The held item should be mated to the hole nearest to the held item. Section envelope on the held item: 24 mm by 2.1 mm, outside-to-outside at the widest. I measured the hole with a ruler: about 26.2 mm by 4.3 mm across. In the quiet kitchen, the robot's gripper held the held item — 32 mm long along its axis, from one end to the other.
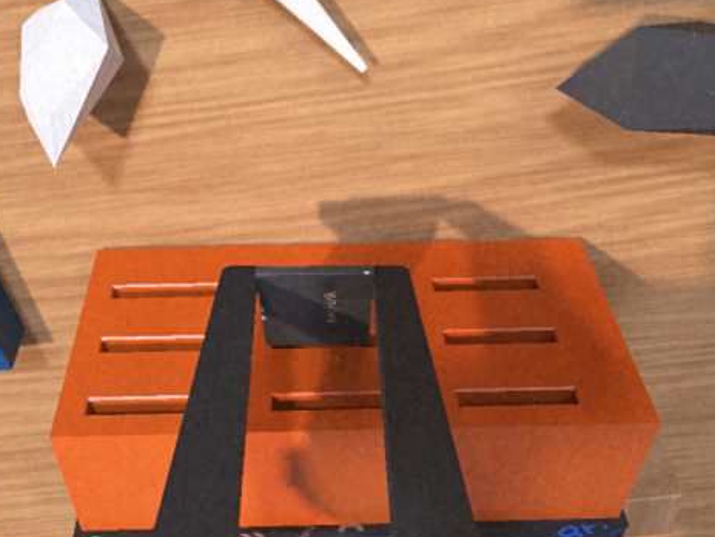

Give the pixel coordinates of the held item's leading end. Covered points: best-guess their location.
[317, 341]
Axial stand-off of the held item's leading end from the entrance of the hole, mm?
0.6 mm
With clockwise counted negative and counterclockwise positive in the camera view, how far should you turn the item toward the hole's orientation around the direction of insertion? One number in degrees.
+2°
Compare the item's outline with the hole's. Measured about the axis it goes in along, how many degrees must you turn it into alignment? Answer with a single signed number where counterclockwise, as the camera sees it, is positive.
+2 degrees
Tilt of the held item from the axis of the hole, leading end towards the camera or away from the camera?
Away
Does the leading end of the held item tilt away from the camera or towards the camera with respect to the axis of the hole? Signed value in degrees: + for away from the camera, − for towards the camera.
18
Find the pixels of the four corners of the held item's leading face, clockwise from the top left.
[266, 337], [368, 336], [368, 344], [266, 345]
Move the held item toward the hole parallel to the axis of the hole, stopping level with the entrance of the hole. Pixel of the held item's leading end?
[317, 343]
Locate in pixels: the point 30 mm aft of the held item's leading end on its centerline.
[314, 274]
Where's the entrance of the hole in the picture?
[328, 340]
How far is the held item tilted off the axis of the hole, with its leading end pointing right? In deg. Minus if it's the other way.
1
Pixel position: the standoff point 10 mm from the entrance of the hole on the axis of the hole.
[328, 309]
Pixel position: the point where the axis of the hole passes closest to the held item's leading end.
[328, 338]
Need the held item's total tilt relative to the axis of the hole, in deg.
18 degrees
